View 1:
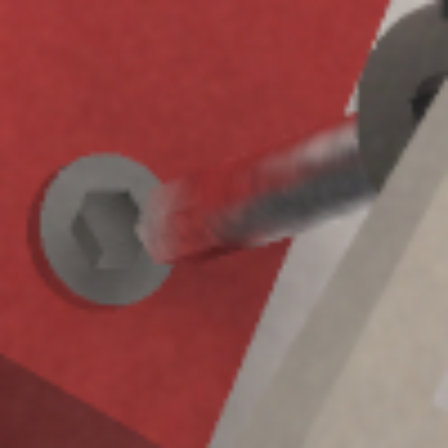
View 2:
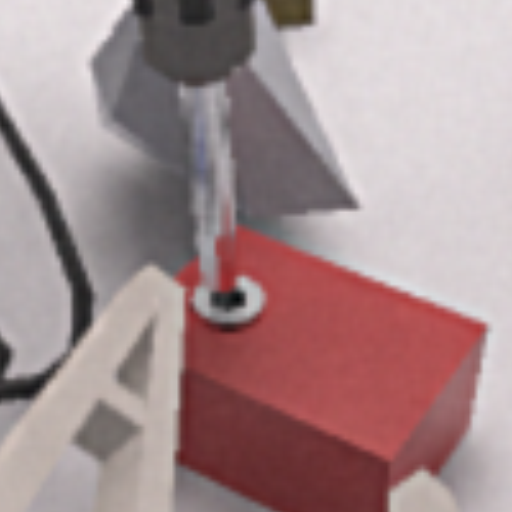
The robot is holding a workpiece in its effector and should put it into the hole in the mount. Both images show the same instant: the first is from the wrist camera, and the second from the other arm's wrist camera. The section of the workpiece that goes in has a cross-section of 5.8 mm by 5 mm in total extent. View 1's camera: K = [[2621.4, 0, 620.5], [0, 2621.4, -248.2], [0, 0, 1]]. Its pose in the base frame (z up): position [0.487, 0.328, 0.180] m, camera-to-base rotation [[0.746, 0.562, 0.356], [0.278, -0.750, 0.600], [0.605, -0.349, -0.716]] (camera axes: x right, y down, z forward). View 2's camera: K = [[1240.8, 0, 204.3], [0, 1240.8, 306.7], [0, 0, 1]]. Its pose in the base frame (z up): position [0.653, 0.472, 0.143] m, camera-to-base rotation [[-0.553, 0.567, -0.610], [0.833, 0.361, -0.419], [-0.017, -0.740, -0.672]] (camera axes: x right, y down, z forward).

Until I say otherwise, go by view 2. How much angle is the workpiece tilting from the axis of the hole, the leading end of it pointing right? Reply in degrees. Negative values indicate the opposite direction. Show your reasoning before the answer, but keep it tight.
Leading end at (221, 282)
30 mm back along its center line: (203, 94)
If it were straight, that would be at (219, 100)
The difference has a component of 15.7 px left
At about 8.03 px/mm, that's 15.7 / 8.03 = 2.0 mm
Its rear end leans asin(2.0 / 30) = 4° that way, so its leading end points right
So: 4
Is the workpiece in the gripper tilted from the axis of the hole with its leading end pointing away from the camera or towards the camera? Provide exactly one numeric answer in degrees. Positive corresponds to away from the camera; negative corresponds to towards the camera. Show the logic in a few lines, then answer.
If it were straight, the workpiece would be seen about 49° from end-on
It's seen about 52° from end-on
Its rear end leans 52 - 49 = 3° away from the camera, so its leading end points towards the camera
So: -3
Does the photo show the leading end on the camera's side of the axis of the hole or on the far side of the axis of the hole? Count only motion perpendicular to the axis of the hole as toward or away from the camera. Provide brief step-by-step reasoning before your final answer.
View 2: leading end at (221, 282), hole at (228, 298)
View 1: leading end at (171, 226), hole at (110, 228)
Let g be the gap along the axis, d the offset away from view 2's camera, and s the offset to the right in view 2
s ≈ -1.0 mm
In view 2 it looks 2.2 mm out along the axis: 0.74 g + 0.67 d = 2.2
In view 1 it looks 3.5 mm out along the axis: 0.5 g - 0.82 d + 0.29 s = 3.5
Solving: g = 4.6 mm, d = -1.8 mm
So: Camera's side
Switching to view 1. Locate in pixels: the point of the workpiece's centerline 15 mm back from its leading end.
(280, 189)
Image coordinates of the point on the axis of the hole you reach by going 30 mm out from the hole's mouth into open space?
(350, 116)
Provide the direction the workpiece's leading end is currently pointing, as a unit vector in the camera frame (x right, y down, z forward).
[-0.58, 0.29, 0.76]
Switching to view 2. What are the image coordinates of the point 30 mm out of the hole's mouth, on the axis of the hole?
(227, 123)
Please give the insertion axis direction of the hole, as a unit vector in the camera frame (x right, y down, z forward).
[0.02, 0.74, 0.67]
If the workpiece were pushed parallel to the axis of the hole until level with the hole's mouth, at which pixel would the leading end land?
(221, 306)
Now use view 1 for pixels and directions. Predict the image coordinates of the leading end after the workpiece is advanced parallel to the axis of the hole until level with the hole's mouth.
(137, 242)
